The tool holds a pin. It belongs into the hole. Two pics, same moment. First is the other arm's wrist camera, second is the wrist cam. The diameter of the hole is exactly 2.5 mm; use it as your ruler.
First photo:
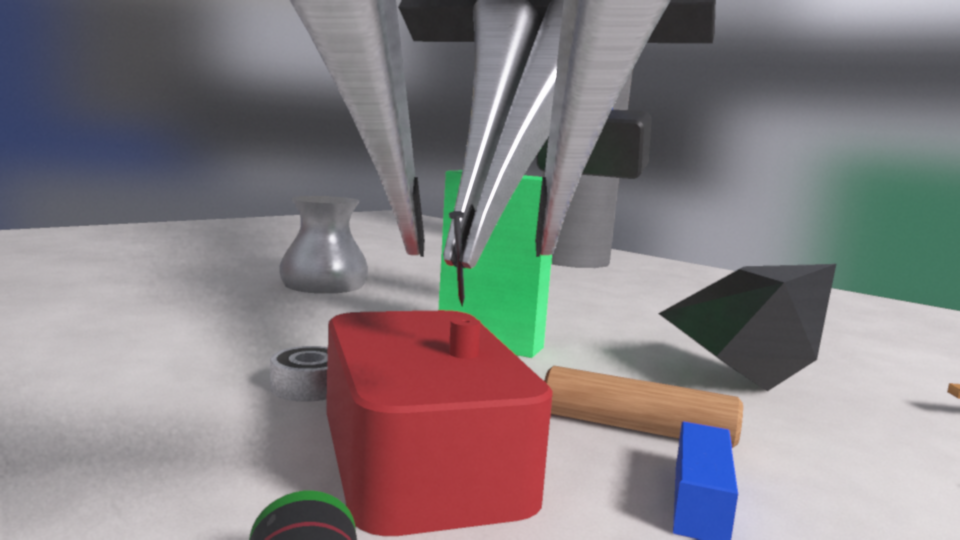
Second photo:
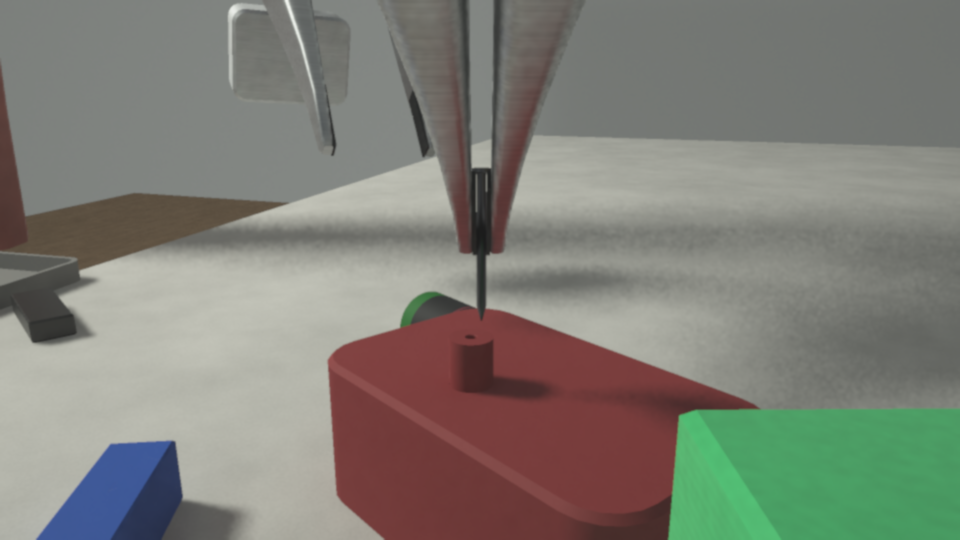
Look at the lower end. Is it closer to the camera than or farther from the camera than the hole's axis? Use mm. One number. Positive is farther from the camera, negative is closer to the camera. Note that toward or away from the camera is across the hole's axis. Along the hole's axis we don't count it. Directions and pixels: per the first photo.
2.4
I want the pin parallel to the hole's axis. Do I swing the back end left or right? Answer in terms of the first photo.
Right
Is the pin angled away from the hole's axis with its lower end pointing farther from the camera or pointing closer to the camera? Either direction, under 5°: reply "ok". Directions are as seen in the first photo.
Farther
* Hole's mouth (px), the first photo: [465, 321]
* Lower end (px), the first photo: [462, 306]
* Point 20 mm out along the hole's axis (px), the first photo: [469, 262]
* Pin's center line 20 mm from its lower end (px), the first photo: [458, 252]
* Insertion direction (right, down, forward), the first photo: [-0.06, 0.98, 0.20]
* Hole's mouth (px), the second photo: [471, 336]
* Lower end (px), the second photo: [481, 320]
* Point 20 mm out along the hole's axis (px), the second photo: [470, 250]
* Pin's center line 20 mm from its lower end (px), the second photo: [481, 230]
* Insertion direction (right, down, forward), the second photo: [0.00, 0.96, 0.28]
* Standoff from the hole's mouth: 4.4 mm
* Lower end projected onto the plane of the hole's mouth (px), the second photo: [481, 339]
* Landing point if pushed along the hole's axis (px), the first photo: [461, 319]
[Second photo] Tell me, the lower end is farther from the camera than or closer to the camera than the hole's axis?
Closer
